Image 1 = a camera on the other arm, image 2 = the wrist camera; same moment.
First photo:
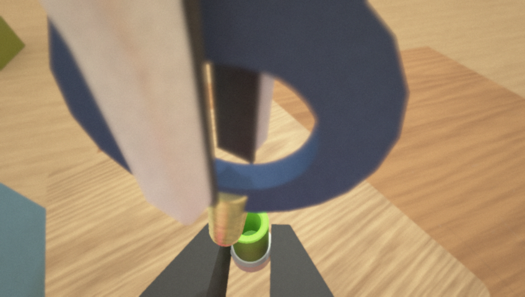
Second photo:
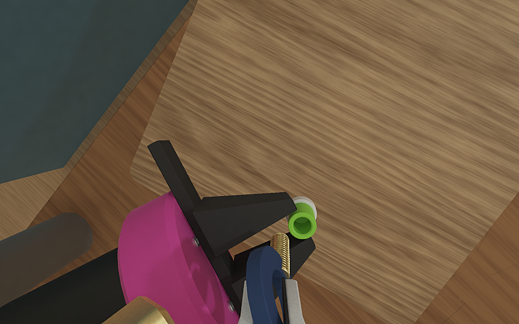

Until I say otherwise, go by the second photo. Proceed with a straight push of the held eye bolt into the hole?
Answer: Not yet. Tilt the held eye bolt's back end 12 degrees nearer to the camera, pivoting on its leading end. Shift the held eye bolt 9.8 mm to the right and 1.0 mm nearer to the camera. Then slide it straight in.
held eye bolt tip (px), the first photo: [226, 229]
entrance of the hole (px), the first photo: [248, 221]
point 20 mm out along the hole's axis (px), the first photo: [242, 184]
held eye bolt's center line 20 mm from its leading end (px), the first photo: [230, 187]
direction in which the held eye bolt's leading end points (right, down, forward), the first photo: [-0.18, 0.64, 0.75]
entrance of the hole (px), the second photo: [302, 226]
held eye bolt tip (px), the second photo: [279, 240]
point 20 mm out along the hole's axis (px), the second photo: [303, 244]
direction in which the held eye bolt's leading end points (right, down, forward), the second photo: [0.08, -0.35, 0.93]
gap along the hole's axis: 14.2 mm
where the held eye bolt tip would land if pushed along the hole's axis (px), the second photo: [281, 227]
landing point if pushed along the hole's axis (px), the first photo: [233, 251]
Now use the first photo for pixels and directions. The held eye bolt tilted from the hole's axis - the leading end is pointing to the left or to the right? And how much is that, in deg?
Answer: left, 9 degrees
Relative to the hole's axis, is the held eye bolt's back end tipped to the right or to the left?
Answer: right
